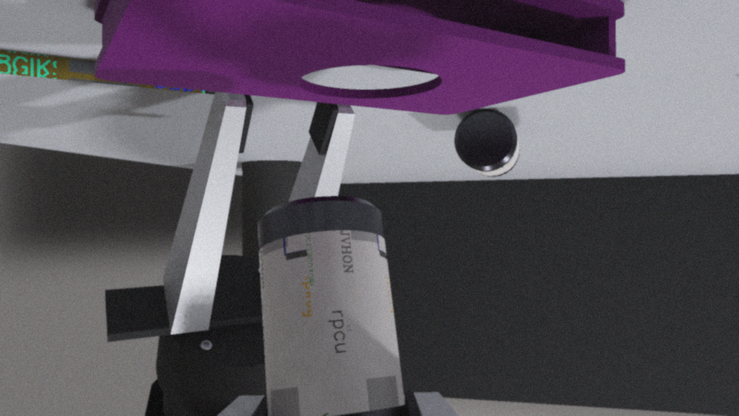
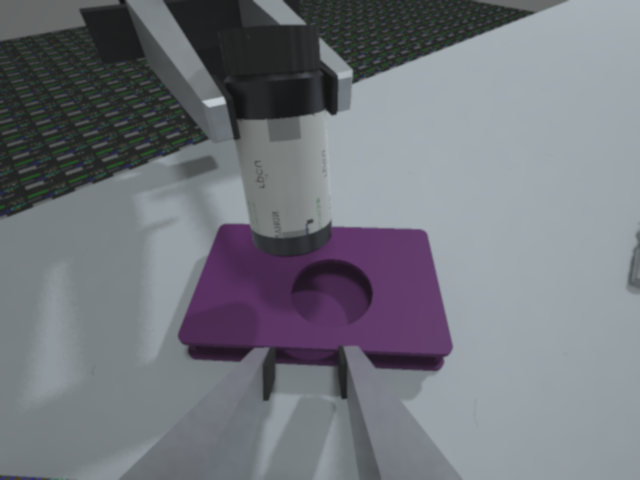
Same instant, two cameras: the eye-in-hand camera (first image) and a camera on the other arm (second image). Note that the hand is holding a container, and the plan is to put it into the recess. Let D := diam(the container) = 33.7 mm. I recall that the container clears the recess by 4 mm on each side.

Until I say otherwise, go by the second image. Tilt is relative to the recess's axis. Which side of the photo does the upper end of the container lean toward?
The left.

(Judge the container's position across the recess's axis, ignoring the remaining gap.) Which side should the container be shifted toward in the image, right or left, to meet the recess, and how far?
Right, 17 mm

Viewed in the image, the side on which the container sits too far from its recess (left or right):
Left

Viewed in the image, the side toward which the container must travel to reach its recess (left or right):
Right

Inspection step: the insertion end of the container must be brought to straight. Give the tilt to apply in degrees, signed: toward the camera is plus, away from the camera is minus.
-17.9°

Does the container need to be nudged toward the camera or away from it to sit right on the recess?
Toward it

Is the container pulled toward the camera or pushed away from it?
pushed
